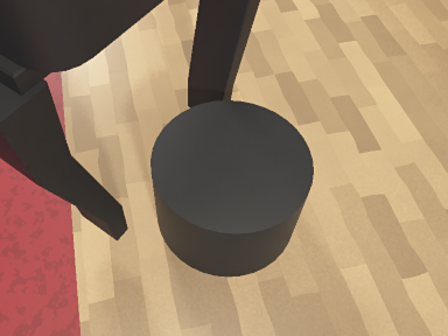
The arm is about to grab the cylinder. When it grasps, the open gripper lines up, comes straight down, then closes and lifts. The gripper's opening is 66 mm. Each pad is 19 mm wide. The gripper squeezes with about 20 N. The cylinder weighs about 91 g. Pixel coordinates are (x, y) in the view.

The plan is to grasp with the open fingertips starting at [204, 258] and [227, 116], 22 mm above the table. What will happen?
It's held firmly, and lifts cleanly.
